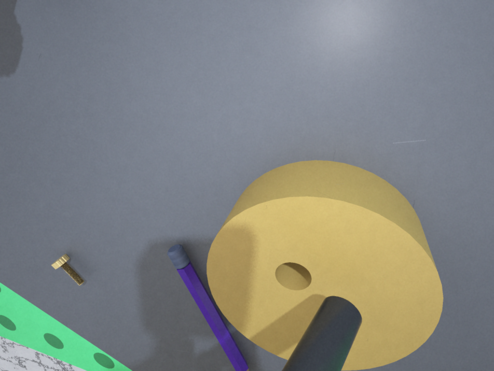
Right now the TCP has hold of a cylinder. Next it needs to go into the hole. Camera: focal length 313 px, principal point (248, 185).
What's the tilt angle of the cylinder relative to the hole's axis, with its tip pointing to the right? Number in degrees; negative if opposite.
19
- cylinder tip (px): (342, 310)
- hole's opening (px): (293, 276)
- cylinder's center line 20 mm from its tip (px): (316, 362)
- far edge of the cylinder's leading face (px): (340, 321)
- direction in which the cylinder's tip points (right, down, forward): [0.57, -0.41, 0.71]
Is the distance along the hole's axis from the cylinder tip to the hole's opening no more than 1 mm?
no
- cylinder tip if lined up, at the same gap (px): (287, 301)
